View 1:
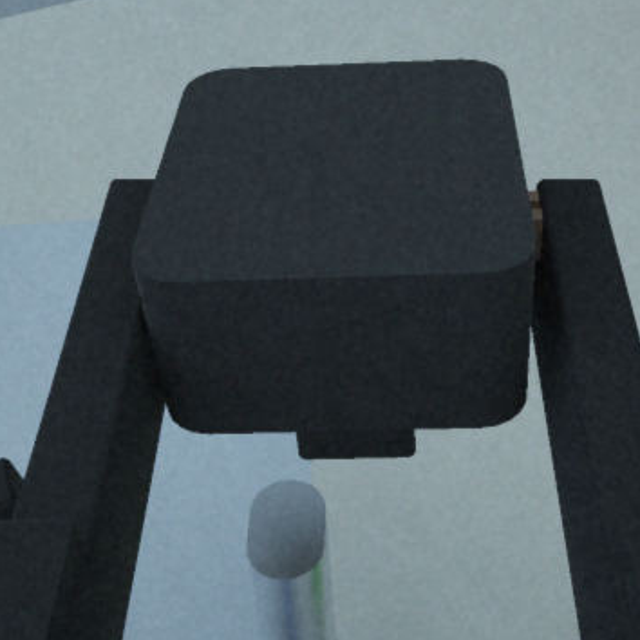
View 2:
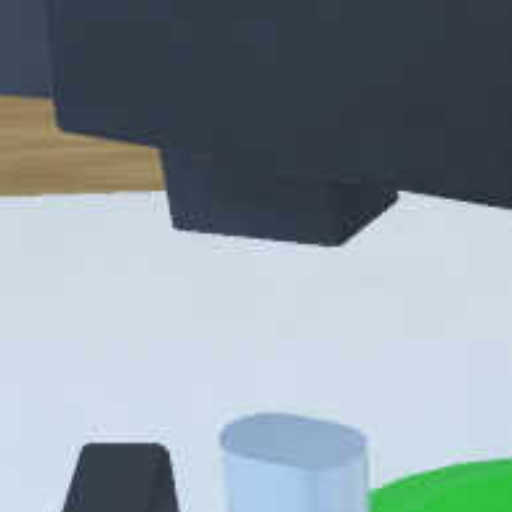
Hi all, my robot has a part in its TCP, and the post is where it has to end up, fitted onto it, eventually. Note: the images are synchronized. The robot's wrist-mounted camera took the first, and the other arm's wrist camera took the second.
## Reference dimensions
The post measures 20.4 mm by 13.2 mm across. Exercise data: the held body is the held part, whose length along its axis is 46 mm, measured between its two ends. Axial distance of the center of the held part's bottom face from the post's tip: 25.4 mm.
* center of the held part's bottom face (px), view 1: (358, 400)
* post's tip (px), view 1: (286, 527)
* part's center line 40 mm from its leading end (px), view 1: (342, 192)
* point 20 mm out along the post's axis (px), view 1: (277, 452)
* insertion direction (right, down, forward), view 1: [0.02, 0.75, 0.66]
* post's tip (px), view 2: (292, 440)
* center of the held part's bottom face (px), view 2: (287, 214)
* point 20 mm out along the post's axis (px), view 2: (282, 297)
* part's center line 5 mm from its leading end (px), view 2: (282, 177)
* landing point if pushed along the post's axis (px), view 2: (299, 391)
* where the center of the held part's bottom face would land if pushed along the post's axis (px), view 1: (362, 498)

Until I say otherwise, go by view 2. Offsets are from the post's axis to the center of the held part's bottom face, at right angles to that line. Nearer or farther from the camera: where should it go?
nearer

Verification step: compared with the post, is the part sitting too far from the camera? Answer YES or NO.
YES

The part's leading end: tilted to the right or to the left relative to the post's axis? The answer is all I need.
right

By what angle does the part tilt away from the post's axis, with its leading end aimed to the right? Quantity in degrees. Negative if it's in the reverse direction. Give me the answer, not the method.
3

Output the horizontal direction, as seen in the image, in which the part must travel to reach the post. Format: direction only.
left

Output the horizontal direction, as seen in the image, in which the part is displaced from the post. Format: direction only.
right
